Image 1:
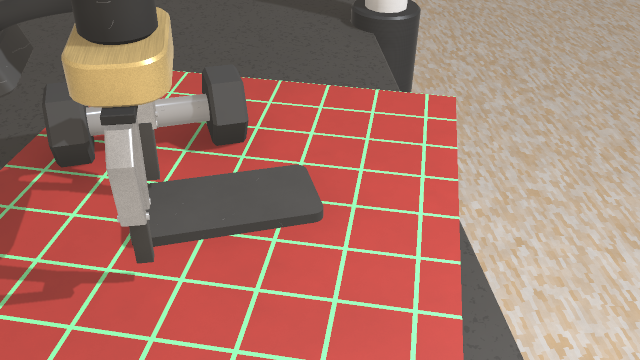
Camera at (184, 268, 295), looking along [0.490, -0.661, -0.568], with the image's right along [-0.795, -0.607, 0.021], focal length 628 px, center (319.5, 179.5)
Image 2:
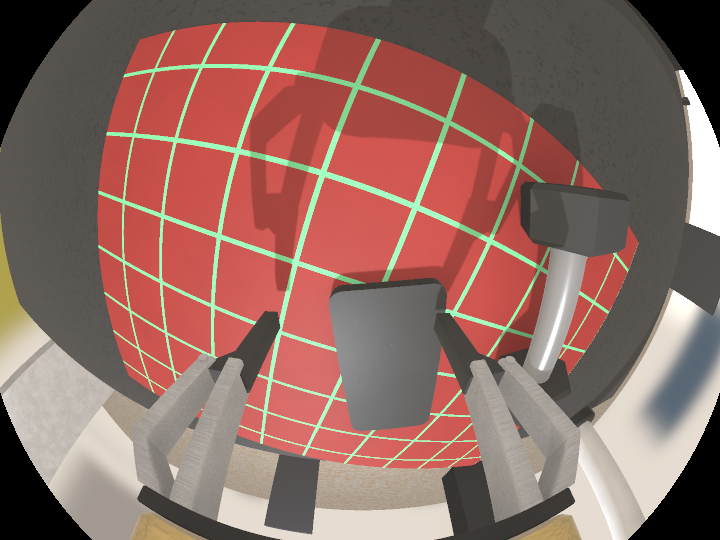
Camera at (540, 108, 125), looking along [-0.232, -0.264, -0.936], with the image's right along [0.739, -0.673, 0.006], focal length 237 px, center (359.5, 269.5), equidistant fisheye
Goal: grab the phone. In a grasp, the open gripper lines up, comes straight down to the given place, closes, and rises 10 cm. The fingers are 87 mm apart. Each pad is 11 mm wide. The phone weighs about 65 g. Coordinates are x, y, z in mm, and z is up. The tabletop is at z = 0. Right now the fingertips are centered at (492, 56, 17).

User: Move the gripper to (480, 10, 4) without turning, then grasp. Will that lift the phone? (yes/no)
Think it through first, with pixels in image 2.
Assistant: Open fingertips: (327, 361) and (449, 358)
Their height above the table: 4 mm
Way in: clear.
The fingers overlap it by 5 mm from their tips.
Width at the pads: 68 mm
Once gripped, the pads press on it about 5° from head-on.
Weight: about 65 g
Center of mass: (390, 374), 12 mm horizontally from the middle of where it's gripped
The pads can hold that.
Answer: yes
